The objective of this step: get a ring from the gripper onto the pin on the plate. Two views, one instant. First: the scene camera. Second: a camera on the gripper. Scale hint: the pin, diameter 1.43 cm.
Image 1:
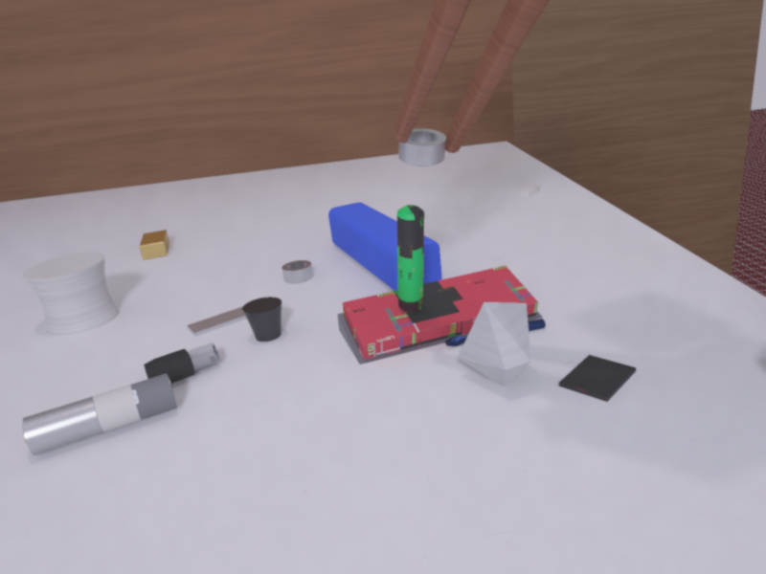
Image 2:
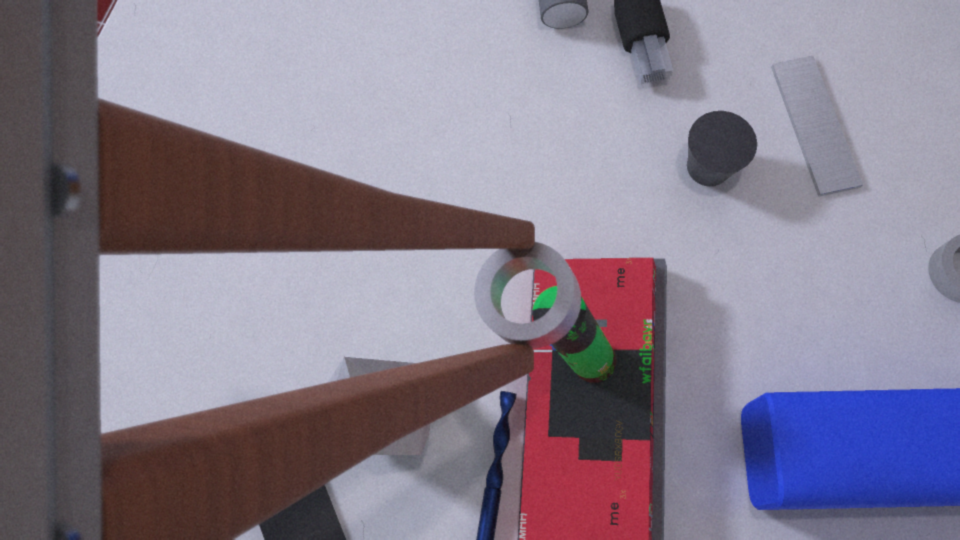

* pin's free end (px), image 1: (410, 209)
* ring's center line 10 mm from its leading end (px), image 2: (523, 290)

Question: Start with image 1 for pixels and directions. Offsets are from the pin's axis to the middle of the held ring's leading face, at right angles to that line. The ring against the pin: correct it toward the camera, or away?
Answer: toward the camera

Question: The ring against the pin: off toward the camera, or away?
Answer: away

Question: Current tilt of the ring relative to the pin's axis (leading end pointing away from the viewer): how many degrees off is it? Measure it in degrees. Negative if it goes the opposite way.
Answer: -2
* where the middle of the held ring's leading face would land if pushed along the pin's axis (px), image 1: (420, 207)
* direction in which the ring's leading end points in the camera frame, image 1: [-0.02, 0.82, 0.57]
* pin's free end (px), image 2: (557, 309)
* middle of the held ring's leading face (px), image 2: (532, 300)
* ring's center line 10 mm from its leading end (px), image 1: (422, 137)

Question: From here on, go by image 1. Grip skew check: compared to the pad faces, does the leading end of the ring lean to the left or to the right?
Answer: right
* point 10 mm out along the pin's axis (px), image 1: (410, 192)
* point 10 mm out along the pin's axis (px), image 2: (549, 298)
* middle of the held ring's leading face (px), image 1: (421, 157)
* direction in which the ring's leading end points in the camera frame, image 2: [0.26, 0.27, 0.93]
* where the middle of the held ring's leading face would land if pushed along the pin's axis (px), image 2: (556, 330)
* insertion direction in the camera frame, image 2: [0.27, 0.31, 0.91]

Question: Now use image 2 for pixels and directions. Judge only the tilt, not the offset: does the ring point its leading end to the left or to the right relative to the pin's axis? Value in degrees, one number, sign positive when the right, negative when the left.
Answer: -1
